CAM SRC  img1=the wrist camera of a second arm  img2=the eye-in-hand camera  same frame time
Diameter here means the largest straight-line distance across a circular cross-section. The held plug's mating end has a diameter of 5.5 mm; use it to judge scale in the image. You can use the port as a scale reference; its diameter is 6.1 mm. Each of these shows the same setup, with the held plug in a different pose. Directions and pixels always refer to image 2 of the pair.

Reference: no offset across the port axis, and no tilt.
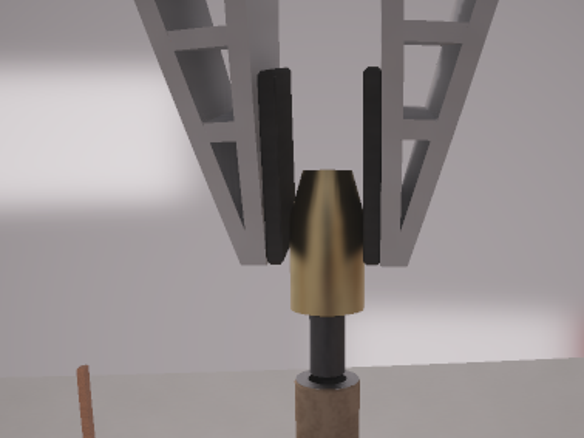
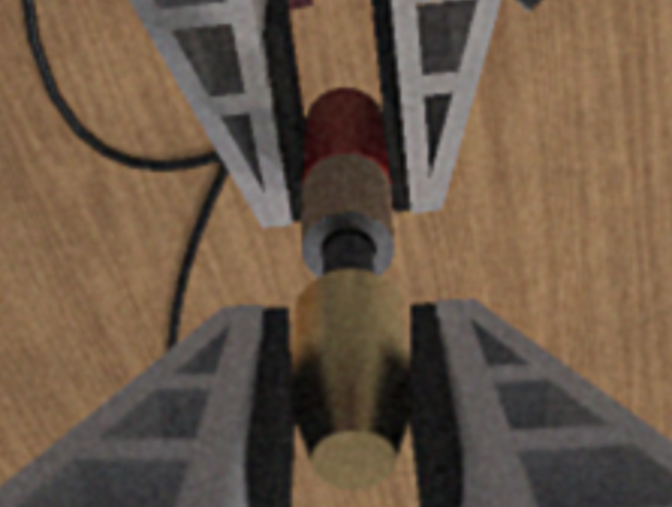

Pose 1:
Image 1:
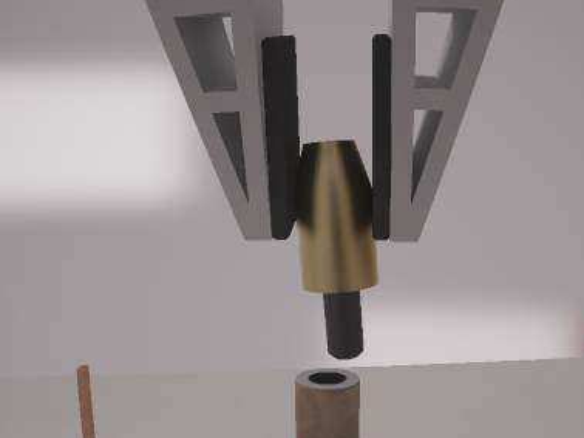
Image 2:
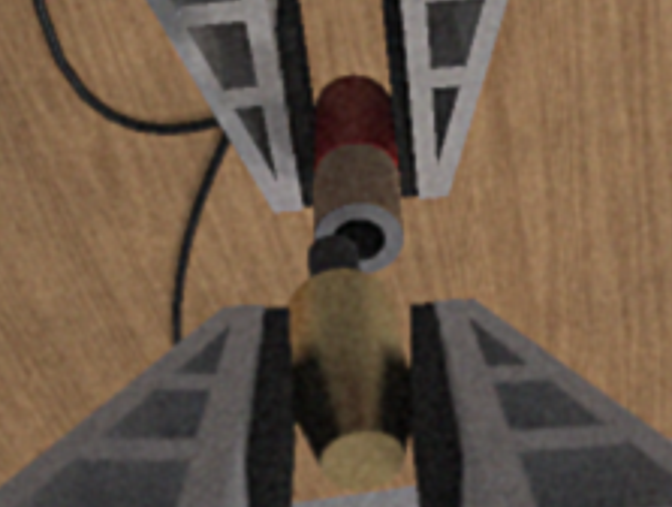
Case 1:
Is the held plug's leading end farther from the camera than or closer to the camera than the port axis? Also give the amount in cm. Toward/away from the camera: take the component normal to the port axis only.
closer, 0.2 cm

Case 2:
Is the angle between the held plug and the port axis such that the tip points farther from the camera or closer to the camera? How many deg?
farther, 2 degrees
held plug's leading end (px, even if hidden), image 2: (331,251)

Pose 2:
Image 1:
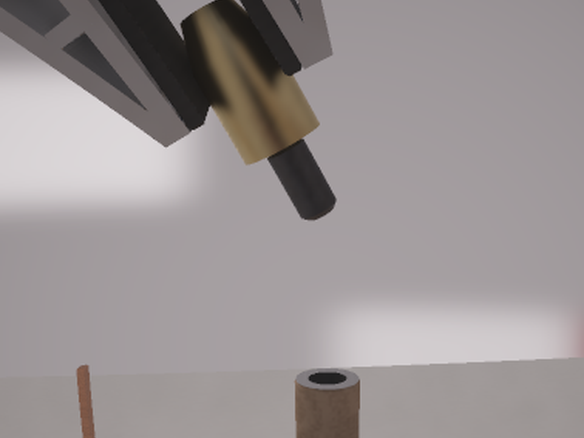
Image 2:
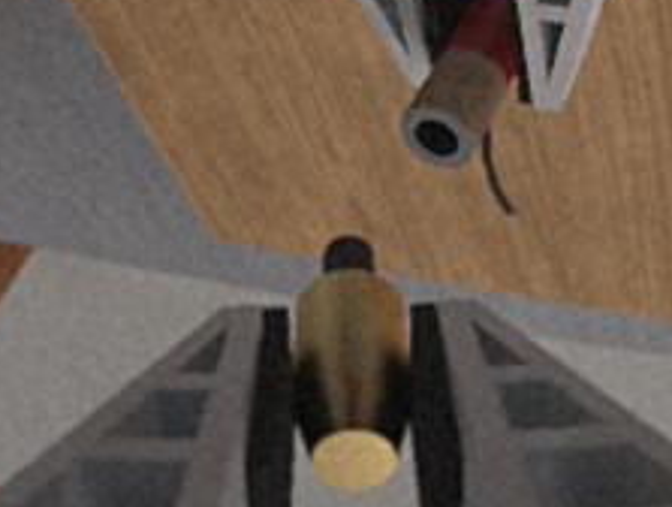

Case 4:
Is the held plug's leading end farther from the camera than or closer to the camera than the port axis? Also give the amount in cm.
closer, 0.6 cm

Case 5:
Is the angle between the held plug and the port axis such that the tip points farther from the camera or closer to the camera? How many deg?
farther, 25 degrees
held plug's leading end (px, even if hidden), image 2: (348,251)

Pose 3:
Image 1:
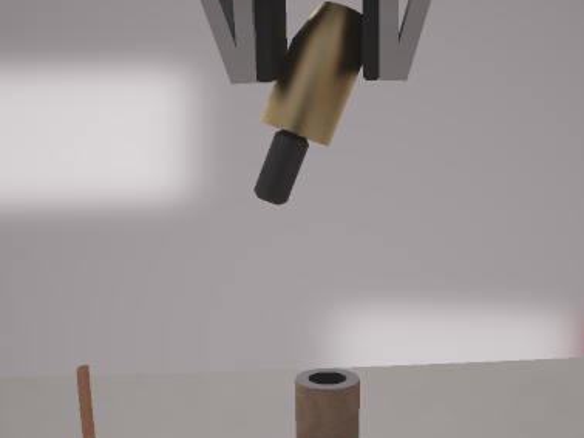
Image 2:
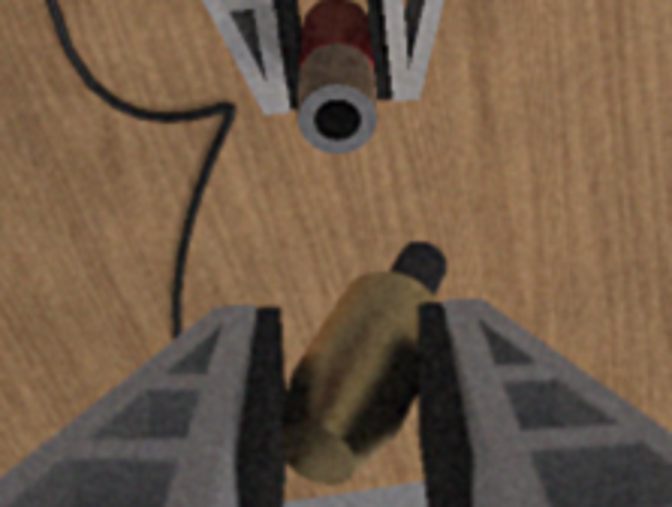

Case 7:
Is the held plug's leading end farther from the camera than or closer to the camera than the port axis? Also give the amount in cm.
farther, 0.3 cm

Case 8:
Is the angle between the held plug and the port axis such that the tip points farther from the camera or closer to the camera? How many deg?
farther, 2 degrees
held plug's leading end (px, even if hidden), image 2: (425,258)

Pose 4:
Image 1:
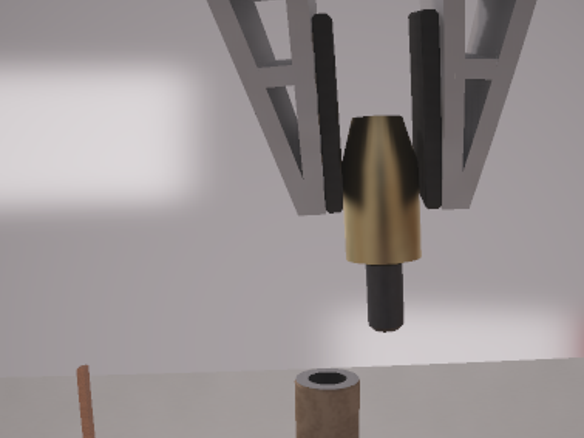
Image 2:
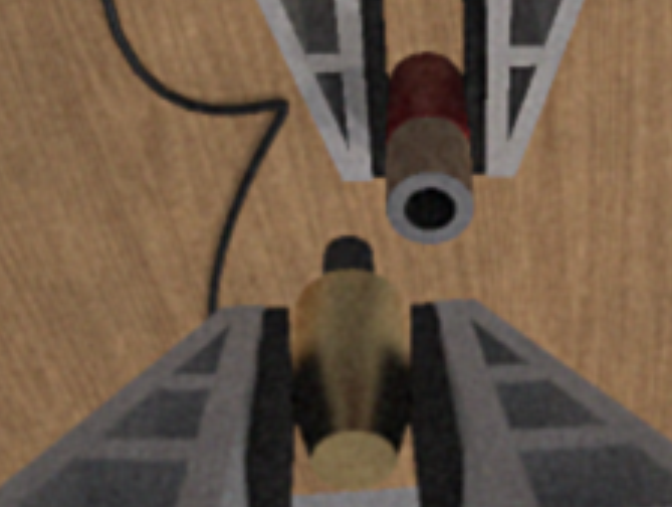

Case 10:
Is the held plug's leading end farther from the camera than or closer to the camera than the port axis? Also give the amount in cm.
0.0 cm

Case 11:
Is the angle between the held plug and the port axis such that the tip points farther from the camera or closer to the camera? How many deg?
farther, 2 degrees
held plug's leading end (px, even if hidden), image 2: (348,251)

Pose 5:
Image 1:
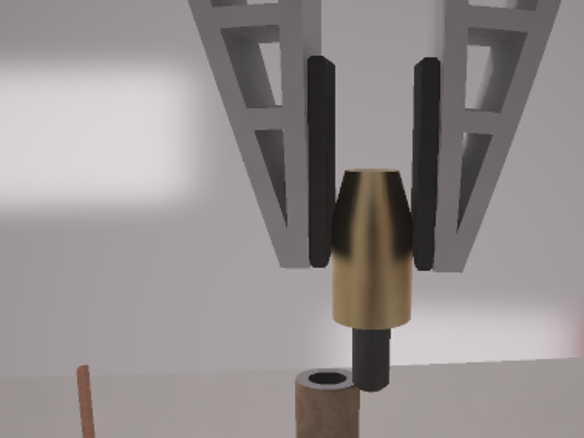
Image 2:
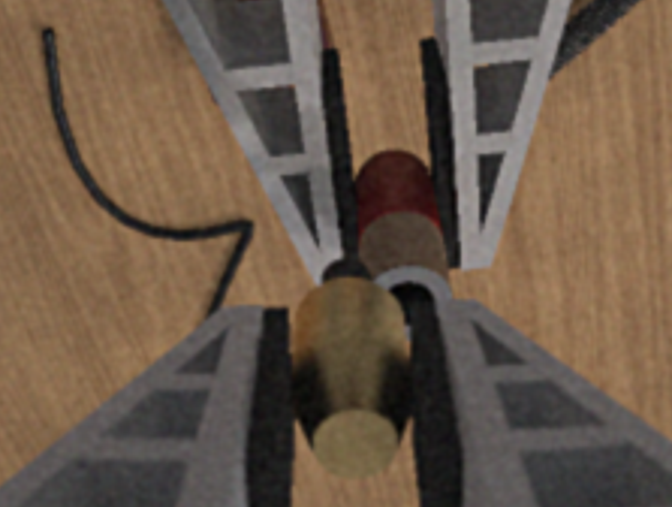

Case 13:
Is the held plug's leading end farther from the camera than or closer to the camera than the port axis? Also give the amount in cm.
closer, 0.4 cm

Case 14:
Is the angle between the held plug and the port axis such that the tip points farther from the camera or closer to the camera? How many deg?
farther, 5 degrees
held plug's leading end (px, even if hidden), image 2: (345,276)
